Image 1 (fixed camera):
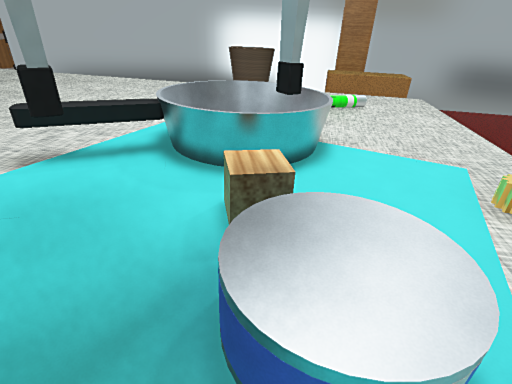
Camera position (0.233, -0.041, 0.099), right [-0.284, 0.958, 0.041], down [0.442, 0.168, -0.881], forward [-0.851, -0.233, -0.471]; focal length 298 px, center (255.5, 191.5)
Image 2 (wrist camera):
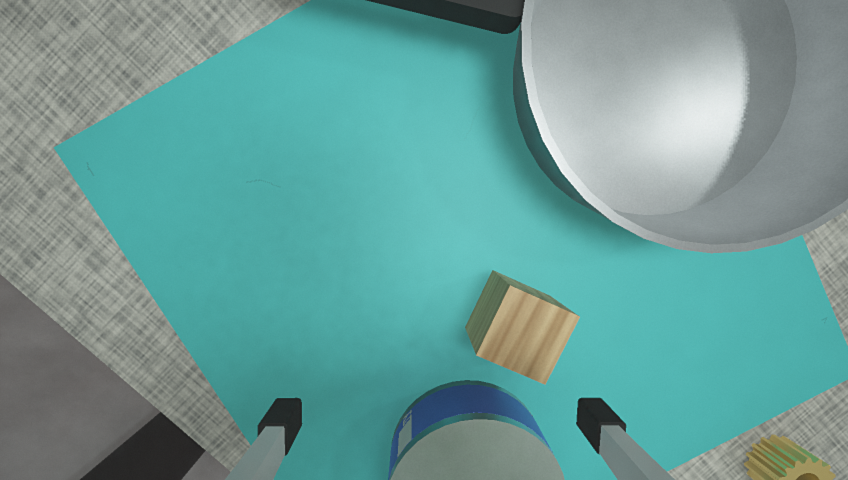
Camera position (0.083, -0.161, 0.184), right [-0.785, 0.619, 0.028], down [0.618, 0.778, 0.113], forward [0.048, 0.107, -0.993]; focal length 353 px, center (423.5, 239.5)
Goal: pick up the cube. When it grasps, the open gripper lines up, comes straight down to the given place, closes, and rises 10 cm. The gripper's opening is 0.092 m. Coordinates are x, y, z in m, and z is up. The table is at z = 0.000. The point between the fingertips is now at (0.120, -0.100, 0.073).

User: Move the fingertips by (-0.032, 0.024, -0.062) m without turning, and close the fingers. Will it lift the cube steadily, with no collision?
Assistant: Yes

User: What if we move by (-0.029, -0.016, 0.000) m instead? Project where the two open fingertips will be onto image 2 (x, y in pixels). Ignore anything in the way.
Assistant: (337, 321) and (618, 323)

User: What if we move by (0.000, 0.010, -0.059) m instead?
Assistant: (351, 355) and (534, 356)

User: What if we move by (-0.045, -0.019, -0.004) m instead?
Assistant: (373, 283) and (647, 285)

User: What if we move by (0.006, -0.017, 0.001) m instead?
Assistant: (251, 387) and (533, 387)

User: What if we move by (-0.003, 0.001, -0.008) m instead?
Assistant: (318, 396) and (575, 396)

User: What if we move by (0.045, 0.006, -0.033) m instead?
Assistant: (255, 438) and (468, 437)

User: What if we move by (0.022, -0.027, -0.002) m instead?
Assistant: (200, 387) and (476, 387)

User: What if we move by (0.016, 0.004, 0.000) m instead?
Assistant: (273, 449) and (545, 448)
